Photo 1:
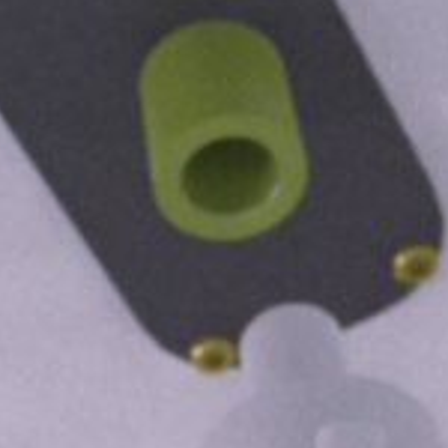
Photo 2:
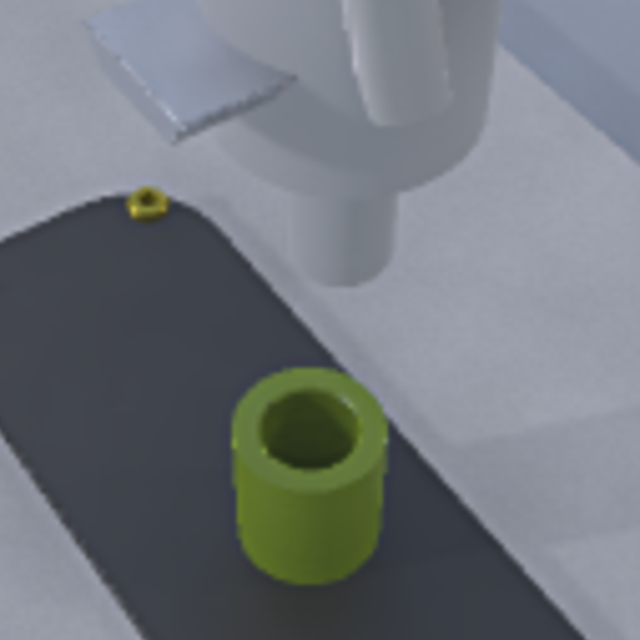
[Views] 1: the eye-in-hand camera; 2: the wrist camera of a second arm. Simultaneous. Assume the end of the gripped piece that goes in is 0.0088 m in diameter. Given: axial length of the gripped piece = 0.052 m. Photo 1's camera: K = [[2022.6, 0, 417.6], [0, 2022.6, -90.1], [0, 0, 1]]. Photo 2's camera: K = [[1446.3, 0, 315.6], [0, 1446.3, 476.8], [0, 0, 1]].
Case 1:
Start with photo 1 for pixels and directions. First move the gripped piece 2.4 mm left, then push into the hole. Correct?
Yes. It's already straight, so go ahead.
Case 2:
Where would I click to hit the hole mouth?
(231, 178)
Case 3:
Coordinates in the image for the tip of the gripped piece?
(290, 341)
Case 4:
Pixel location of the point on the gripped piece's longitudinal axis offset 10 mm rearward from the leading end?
(307, 423)
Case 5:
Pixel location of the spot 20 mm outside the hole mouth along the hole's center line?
(257, 315)
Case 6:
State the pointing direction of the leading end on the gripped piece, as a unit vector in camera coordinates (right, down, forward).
[-0.19, -0.49, 0.85]
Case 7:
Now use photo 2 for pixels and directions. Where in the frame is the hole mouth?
(309, 427)
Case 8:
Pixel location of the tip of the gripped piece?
(340, 249)
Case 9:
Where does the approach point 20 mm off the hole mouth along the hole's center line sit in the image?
(311, 283)
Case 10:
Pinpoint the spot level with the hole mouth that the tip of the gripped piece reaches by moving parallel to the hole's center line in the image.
(335, 425)
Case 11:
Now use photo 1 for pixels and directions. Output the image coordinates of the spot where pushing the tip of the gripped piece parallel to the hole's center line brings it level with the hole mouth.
(255, 177)
